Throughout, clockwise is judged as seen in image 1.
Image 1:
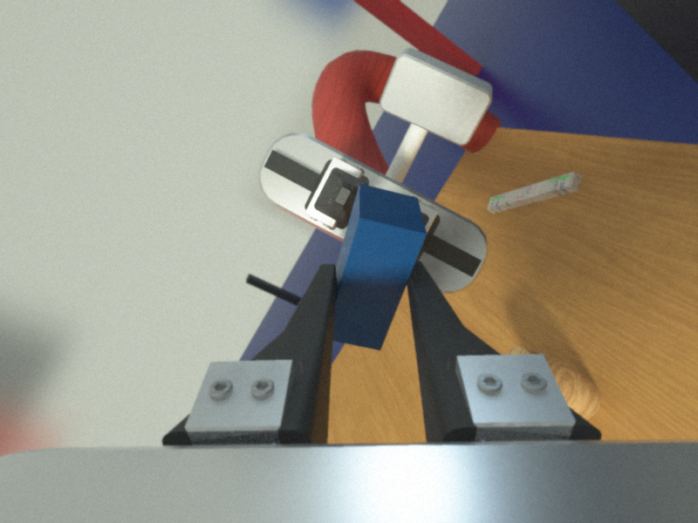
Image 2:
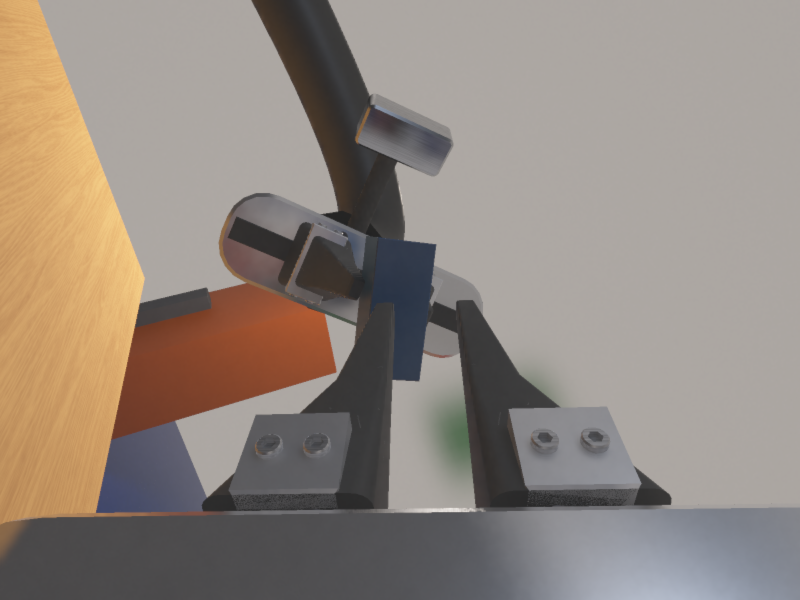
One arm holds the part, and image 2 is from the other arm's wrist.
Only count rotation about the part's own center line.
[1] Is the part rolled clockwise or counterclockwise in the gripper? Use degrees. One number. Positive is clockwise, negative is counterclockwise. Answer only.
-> 17
